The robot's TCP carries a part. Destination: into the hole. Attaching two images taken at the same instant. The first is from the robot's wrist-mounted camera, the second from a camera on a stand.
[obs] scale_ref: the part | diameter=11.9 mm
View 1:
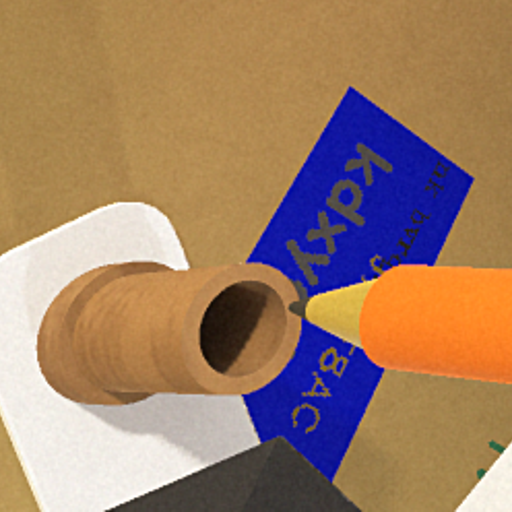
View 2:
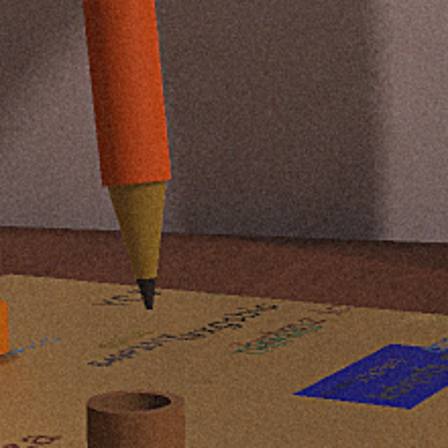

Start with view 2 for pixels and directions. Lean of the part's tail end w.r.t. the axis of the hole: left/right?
left
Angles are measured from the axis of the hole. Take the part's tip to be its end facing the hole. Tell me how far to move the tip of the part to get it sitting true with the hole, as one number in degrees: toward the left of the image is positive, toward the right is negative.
5°
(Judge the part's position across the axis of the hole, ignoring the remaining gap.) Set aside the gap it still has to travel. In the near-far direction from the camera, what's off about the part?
It's too near the camera.
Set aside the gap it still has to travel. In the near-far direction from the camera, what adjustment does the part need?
Move it farther from the camera.
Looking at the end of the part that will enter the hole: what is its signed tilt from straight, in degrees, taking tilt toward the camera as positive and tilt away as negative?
5°
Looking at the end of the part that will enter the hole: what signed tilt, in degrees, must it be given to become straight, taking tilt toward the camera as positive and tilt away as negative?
-5°
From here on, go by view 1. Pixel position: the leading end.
[292, 307]
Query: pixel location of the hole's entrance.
[244, 327]
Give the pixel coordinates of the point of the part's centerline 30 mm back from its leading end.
[447, 320]
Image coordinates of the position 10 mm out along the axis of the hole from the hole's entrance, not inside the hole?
[281, 326]
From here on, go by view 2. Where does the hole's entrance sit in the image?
[135, 401]
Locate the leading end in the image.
[149, 309]
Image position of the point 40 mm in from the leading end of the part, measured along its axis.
[125, 70]
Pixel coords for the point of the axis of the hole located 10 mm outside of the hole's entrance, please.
[134, 346]
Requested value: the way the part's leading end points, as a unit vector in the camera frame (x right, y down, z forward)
[0.10, 0.96, 0.26]
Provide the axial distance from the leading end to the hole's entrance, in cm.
1.72 cm
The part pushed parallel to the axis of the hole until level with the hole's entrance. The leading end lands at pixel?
[150, 405]
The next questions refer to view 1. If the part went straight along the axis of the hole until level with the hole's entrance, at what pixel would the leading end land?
[227, 310]
